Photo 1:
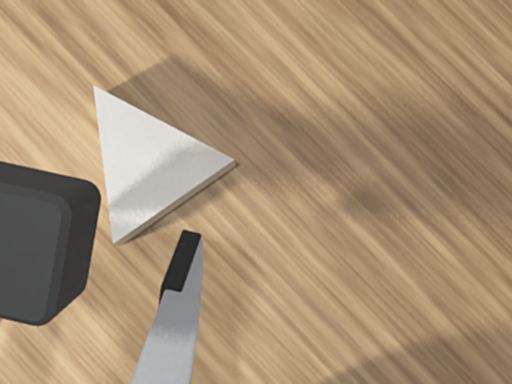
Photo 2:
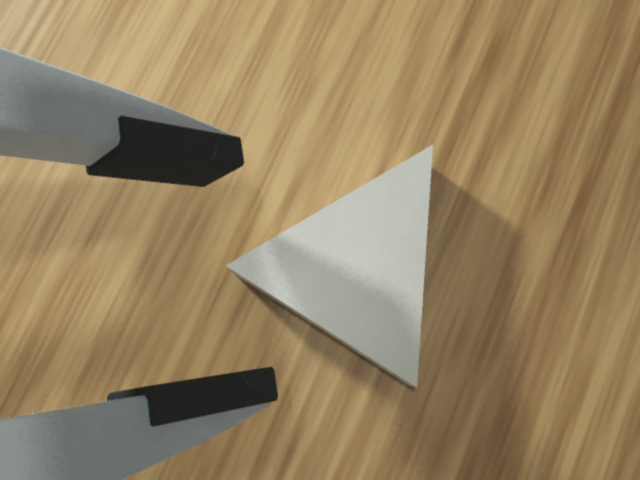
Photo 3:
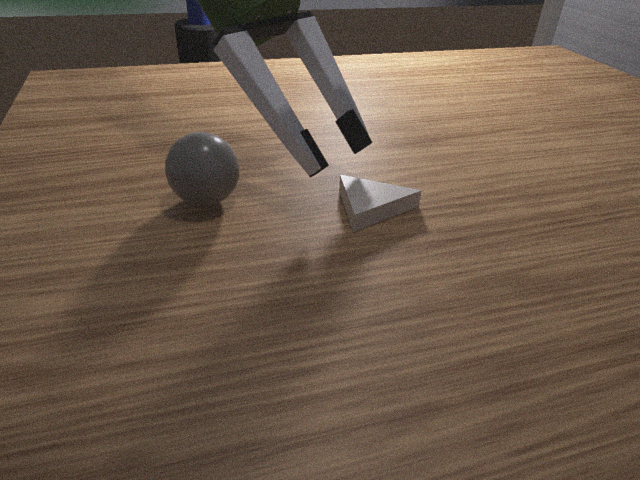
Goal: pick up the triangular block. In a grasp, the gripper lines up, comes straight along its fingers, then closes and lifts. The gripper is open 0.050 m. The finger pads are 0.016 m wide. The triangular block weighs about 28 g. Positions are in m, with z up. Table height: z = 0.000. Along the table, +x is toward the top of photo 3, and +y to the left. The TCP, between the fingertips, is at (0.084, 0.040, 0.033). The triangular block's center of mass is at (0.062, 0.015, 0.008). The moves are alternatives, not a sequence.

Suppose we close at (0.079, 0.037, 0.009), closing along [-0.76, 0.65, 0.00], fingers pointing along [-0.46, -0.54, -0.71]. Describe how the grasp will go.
It slips out of the fingers as they lift.

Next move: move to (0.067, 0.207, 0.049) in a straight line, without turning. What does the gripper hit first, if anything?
The ball

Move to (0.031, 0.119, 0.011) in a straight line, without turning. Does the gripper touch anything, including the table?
Yes

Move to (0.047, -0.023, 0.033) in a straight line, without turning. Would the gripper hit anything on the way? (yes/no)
no

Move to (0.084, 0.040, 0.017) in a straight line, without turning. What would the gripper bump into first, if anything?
Nothing

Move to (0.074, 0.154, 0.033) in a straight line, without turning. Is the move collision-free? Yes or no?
No
